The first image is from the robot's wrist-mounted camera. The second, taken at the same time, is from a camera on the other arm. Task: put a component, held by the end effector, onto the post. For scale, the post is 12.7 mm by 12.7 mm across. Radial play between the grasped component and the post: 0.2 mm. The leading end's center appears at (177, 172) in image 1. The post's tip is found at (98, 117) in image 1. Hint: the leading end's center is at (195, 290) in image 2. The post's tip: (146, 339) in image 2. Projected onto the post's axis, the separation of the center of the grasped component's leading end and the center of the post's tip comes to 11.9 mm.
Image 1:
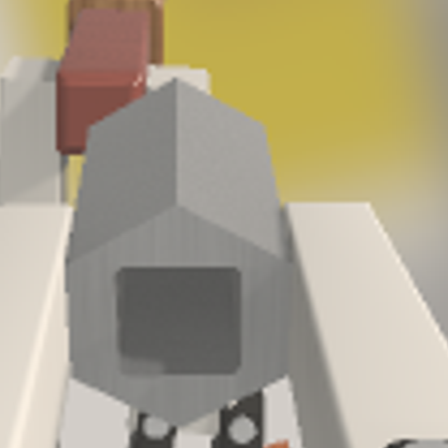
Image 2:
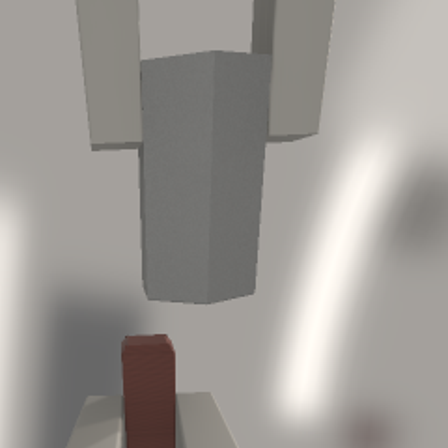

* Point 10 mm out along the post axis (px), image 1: (94, 137)
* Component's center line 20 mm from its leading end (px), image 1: (177, 233)
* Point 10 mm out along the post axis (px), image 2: (145, 298)
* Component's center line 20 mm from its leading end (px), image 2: (197, 193)
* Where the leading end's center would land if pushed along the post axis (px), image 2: (195, 341)
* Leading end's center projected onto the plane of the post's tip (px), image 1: (176, 146)

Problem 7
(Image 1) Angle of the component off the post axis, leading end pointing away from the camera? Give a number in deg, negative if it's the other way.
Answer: -3

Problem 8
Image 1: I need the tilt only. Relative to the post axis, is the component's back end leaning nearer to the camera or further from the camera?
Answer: Further

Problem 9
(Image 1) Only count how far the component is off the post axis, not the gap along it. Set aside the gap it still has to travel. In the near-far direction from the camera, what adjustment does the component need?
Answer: Move it nearer the camera.

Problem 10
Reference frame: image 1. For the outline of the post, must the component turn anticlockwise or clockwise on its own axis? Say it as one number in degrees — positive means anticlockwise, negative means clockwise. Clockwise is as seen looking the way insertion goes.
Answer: -2

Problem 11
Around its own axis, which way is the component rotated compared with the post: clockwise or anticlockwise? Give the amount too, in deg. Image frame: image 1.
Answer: 2 deg anticlockwise

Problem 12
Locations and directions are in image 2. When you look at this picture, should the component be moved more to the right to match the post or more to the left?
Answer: left

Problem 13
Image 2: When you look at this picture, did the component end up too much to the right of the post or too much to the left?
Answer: right
